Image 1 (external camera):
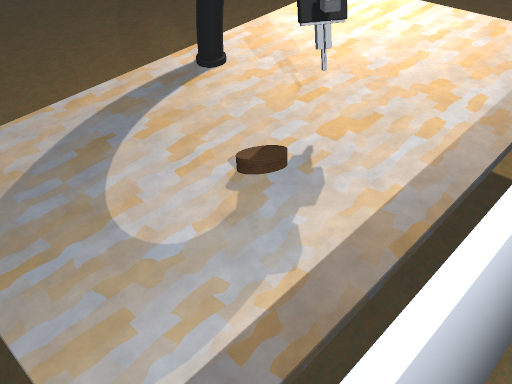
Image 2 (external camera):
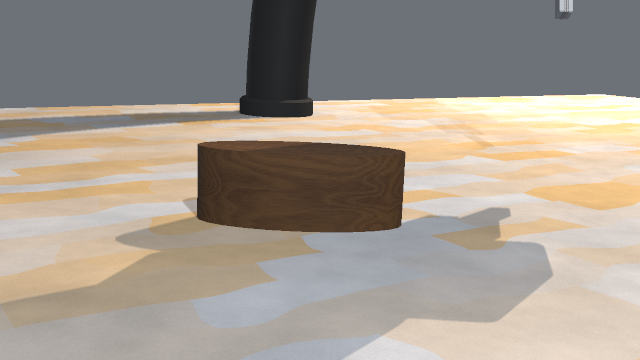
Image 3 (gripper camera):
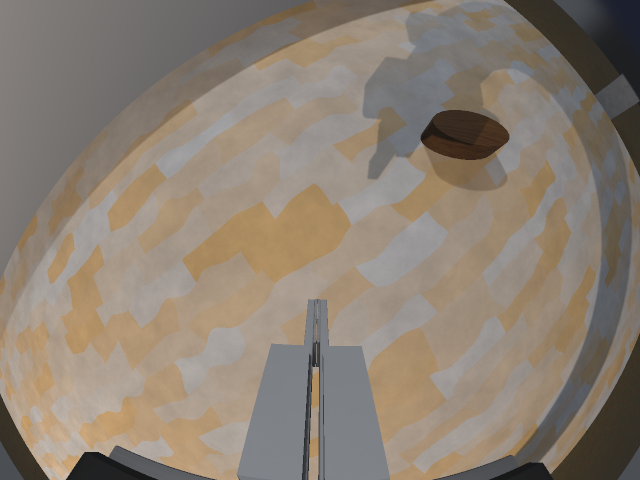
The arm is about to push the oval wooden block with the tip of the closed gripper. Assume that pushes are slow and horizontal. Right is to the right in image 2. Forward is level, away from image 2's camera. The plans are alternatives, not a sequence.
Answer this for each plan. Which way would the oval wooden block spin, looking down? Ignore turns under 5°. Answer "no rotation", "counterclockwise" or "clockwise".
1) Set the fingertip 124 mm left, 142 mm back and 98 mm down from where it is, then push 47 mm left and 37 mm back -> clockwise
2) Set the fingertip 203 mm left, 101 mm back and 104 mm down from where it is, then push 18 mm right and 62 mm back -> no rotation
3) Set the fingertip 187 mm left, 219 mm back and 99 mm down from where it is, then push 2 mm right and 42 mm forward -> no rotation
